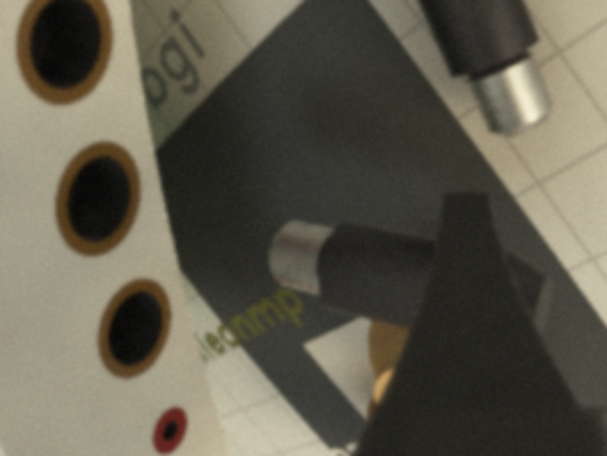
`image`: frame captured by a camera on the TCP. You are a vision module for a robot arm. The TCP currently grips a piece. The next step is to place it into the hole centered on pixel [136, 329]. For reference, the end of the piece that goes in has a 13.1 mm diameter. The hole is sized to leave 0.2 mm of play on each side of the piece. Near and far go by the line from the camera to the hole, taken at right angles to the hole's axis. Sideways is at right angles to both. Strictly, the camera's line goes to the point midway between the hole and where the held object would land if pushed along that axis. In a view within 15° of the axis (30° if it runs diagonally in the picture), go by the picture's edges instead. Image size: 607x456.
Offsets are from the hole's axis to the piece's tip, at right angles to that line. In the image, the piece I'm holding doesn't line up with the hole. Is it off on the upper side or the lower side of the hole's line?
upper
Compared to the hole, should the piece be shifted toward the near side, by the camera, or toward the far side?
Toward the near side, 27.5 mm.
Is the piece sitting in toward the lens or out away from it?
out
